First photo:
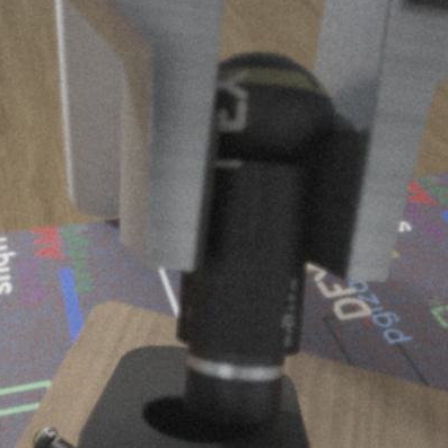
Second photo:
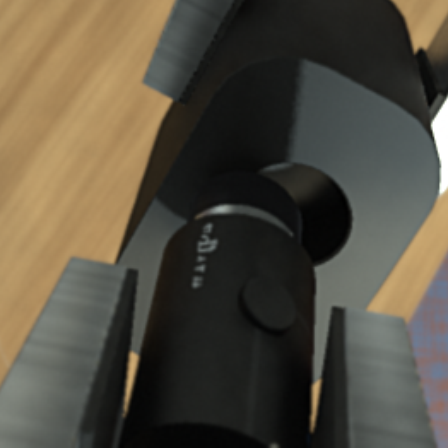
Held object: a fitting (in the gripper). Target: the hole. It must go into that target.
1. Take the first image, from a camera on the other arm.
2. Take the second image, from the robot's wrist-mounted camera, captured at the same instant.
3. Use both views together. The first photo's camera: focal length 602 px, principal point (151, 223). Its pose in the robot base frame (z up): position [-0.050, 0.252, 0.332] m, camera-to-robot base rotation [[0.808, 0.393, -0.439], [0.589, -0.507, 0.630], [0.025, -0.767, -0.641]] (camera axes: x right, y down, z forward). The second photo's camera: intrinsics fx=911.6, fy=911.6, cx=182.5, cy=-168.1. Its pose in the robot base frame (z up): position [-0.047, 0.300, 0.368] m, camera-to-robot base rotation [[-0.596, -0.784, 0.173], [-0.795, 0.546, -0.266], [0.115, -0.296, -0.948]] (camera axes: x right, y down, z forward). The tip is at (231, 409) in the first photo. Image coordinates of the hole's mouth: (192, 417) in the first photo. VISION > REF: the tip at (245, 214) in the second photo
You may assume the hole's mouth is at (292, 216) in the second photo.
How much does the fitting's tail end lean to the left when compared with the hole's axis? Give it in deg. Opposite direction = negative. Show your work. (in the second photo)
Tip at (245, 214)
20 mm back along its center line: (222, 391)
If it were straight, that would be at (227, 364)
The difference has a component of 3.1 px to the left
At about 12.38 px/mm, that's 3.1 / 12.38 = 0.3 mm
Its tail end leans asin(0.3 / 20) = 1° that way, so its tip points to the right
Answer: 1

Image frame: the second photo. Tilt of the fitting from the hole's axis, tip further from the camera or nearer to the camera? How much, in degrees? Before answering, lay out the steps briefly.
Tip at (245, 214)
20 mm back along its center line: (222, 391)
If it were straight, that would be at (227, 364)
The difference has a component of 29.2 px further from the camera
At about 10.53 px/mm, that's 29.2 / 10.53 = 2.8 mm
Its tail end leans asin(2.8 / 20) = 8° that way, so its tip points nearer to the camera
Answer: nearer, 8°
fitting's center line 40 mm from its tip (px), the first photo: (259, 73)
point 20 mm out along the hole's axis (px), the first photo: (213, 249)
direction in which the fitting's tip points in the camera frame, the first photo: [-0.08, 1.00, 0.00]
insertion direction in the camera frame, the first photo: [-0.11, 0.98, 0.14]
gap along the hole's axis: 0.9 mm
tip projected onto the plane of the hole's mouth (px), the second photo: (246, 209)
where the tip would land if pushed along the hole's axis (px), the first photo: (230, 416)

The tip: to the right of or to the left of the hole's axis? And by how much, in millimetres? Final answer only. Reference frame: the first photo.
right, 4.3 mm

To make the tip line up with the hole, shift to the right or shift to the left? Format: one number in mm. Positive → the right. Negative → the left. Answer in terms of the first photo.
-4.3
